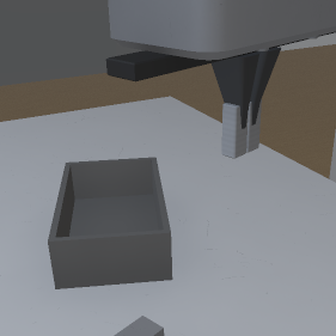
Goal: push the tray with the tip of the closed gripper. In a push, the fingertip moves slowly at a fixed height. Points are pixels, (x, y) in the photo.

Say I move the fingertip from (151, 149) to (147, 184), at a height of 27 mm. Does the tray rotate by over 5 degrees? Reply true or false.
true
